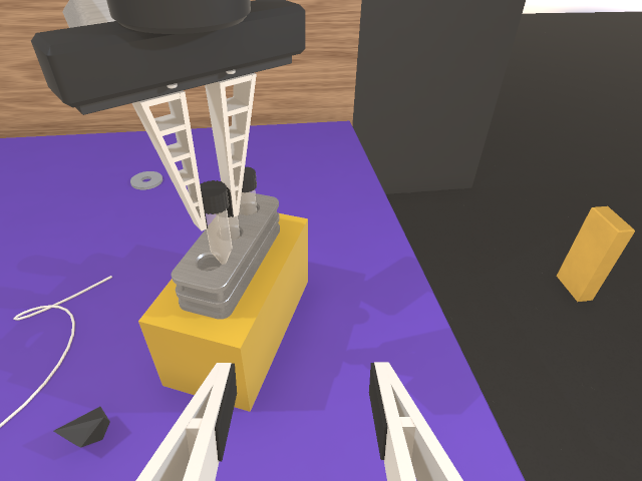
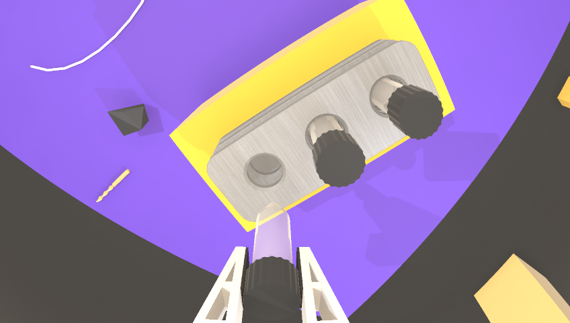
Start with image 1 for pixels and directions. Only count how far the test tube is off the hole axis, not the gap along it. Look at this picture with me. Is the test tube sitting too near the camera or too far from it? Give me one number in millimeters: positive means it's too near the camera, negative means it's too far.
+12.1 mm
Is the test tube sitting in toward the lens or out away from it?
in
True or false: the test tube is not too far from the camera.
True
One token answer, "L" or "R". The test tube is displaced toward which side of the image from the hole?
R
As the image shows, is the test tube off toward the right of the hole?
Yes
